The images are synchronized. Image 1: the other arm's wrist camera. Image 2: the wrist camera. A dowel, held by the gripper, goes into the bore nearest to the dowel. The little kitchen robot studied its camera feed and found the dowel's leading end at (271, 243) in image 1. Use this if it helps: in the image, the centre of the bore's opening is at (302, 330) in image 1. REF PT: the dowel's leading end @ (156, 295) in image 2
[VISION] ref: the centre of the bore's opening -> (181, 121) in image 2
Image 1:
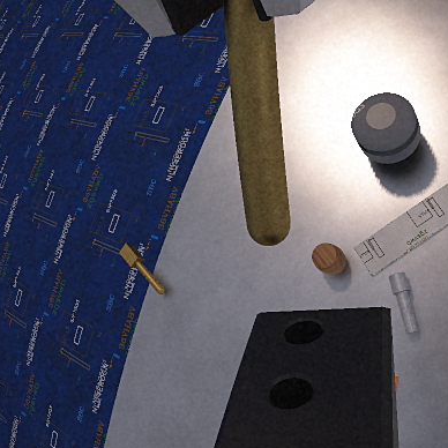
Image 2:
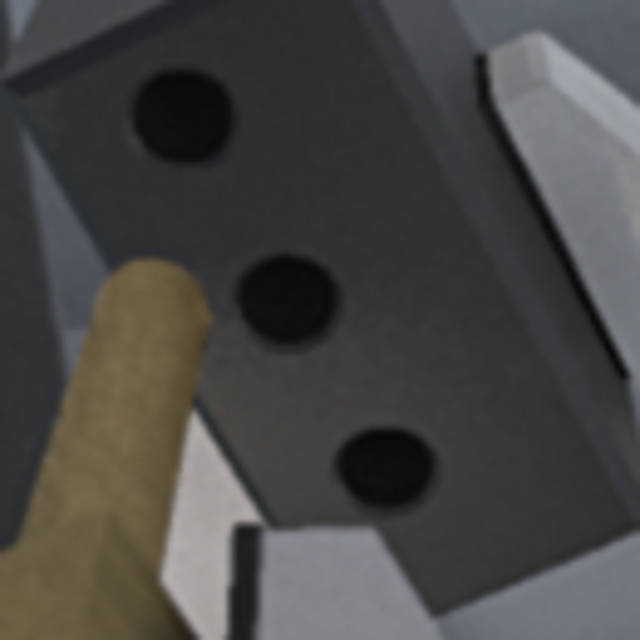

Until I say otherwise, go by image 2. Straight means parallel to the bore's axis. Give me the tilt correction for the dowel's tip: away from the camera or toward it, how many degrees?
Toward the camera, 4°

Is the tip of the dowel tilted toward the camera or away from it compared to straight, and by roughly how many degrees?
Away from the camera, 4°

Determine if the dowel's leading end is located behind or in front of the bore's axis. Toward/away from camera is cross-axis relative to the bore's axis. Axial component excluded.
behind

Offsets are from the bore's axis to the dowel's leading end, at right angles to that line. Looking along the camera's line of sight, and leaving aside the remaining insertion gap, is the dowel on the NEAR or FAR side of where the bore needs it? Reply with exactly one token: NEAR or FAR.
FAR
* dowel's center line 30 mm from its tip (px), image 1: (252, 67)
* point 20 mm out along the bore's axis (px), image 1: (286, 241)
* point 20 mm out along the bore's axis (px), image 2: (156, 228)
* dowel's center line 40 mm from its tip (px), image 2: (83, 589)
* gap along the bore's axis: 21.7 mm
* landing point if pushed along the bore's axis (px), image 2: (183, 171)
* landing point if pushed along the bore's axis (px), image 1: (291, 342)

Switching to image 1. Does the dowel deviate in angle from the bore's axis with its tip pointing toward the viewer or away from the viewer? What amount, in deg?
toward, 3°

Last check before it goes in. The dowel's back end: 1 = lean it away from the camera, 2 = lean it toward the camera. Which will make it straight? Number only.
2
